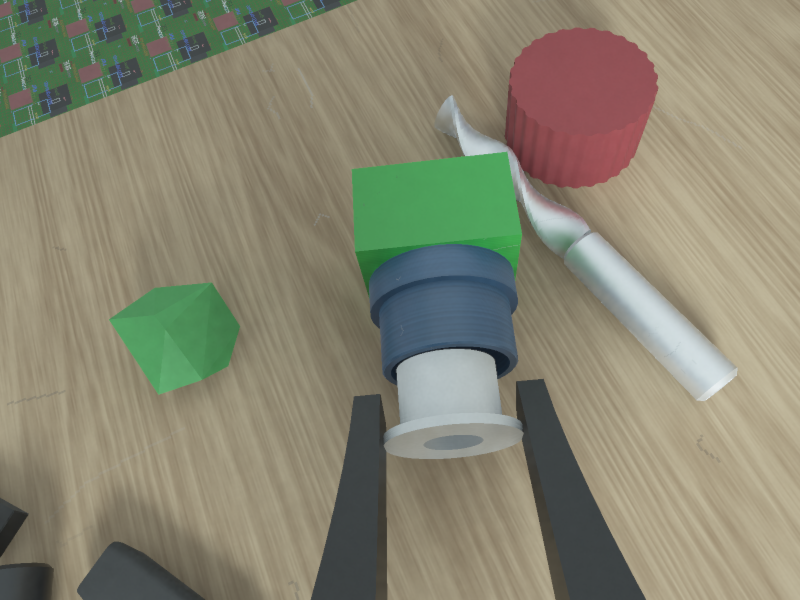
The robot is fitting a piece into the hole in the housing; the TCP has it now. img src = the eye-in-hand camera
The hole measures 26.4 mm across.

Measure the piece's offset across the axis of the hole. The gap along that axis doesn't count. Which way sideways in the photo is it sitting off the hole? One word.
left
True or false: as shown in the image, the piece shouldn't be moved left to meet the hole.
True
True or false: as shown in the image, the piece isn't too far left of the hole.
False
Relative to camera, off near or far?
Near
